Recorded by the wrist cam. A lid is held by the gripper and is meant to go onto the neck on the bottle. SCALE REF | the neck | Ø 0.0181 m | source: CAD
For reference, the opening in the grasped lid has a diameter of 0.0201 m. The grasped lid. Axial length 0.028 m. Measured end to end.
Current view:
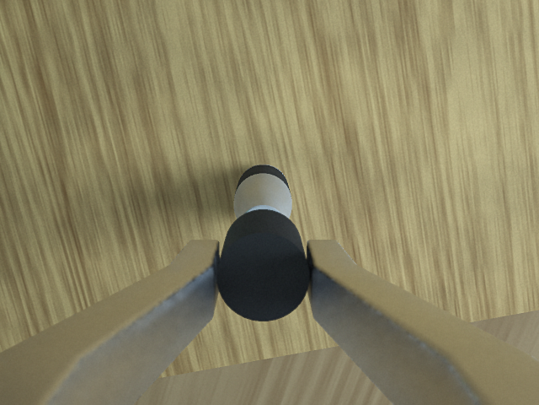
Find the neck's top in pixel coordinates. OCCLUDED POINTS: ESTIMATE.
(262, 228)
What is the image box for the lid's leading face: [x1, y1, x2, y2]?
[224, 208, 301, 283]
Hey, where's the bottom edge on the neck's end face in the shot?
(262, 251)
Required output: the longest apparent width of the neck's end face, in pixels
48
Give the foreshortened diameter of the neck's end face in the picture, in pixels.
46
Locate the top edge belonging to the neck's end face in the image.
(262, 205)
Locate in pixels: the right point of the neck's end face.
(286, 228)
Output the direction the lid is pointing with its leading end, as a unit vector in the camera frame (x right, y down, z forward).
[0.00, -0.20, 0.98]
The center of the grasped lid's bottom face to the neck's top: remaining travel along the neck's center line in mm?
Hard to tell when looking along the axis: probably 40 to 61 mm. A side view would settle it.
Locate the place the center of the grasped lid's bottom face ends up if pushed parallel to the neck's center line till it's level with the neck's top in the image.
(263, 215)
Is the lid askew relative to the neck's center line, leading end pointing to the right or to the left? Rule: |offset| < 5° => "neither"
neither
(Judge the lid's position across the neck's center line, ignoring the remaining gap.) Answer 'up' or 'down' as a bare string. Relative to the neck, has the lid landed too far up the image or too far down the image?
up
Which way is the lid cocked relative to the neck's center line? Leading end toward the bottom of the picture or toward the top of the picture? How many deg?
0°
